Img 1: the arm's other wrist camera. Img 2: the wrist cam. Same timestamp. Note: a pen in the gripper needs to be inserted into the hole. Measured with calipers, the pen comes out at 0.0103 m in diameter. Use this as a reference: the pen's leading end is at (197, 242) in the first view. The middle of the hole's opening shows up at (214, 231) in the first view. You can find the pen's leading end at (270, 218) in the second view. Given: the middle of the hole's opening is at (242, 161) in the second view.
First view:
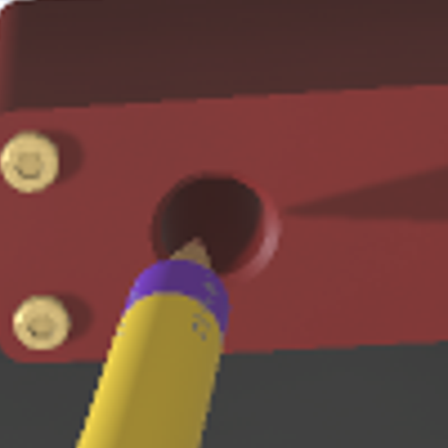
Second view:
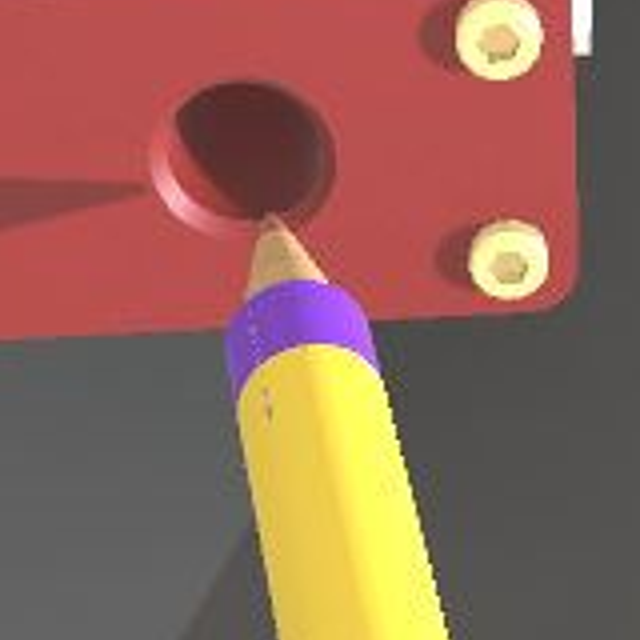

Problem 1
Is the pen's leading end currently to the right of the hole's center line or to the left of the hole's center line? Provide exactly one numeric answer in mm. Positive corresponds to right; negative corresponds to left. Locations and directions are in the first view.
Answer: -2
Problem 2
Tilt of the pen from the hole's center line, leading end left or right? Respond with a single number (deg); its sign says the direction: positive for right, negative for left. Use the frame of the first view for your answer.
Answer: 9.7
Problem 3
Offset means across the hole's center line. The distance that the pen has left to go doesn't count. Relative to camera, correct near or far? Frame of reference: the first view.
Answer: Far
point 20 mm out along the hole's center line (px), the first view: (227, 306)
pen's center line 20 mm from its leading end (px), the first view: (174, 322)
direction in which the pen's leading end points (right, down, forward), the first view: [0.18, -0.57, 0.80]
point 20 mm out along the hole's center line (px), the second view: (227, 314)
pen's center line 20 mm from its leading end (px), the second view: (304, 372)
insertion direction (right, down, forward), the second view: [0.01, -0.75, 0.66]
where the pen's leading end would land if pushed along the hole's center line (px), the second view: (273, 175)
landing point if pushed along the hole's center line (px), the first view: (194, 221)
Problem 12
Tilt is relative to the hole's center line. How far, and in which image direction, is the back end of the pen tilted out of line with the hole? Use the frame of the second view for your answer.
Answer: 9.5° to the right
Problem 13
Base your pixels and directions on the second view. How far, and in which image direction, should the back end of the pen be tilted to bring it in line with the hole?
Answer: 9.5° to the left
